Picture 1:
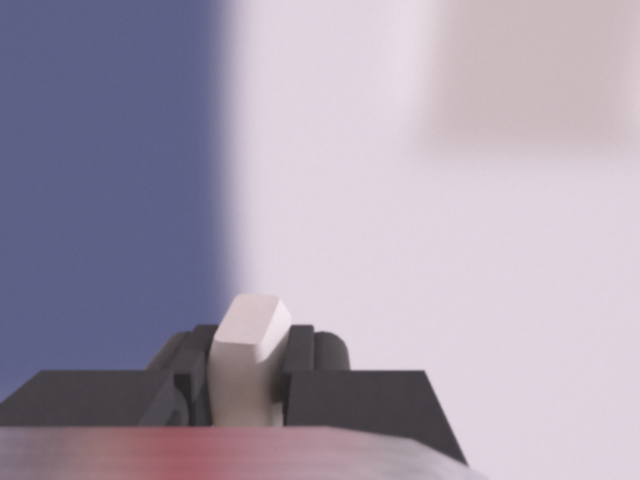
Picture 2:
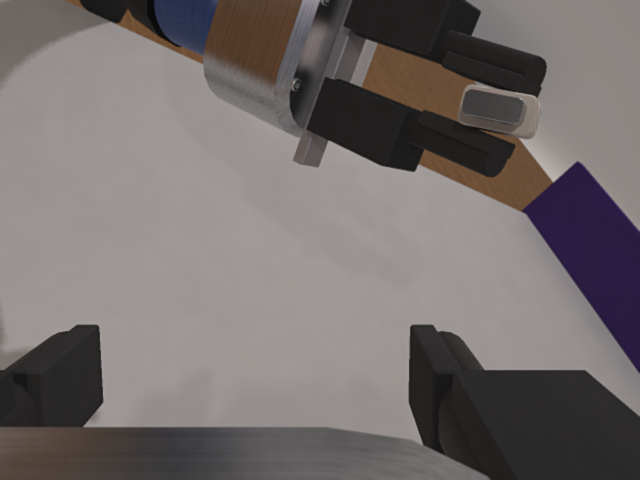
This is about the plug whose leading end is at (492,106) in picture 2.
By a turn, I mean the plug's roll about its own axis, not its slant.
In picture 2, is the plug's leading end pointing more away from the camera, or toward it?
toward

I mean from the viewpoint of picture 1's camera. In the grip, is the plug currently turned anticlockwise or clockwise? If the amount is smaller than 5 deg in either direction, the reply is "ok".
clockwise
